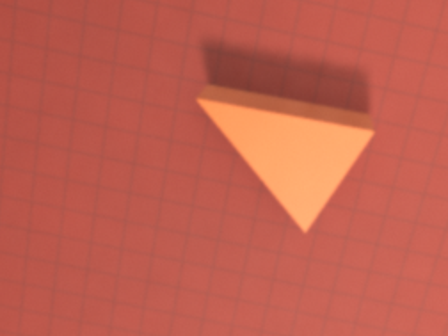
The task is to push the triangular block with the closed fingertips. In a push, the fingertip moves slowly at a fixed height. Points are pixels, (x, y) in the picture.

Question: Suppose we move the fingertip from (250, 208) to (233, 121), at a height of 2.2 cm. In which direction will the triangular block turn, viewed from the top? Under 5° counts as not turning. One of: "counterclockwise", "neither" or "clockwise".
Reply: clockwise

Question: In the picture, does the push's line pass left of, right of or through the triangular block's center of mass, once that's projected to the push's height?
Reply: Left of it
